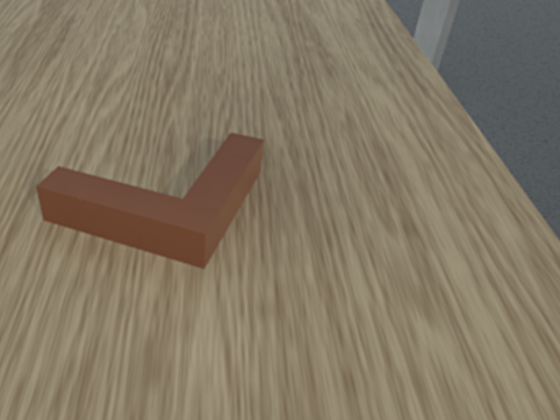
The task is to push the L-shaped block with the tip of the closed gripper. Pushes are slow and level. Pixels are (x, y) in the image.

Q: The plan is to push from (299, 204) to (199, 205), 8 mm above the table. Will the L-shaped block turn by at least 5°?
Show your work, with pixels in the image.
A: In the image, it goes mostly left.
The center of mass is at (171, 201).
The push's line passes through the center of mass.
Pushing left, through the center of mass, slides it with almost no turn.
Answer: No
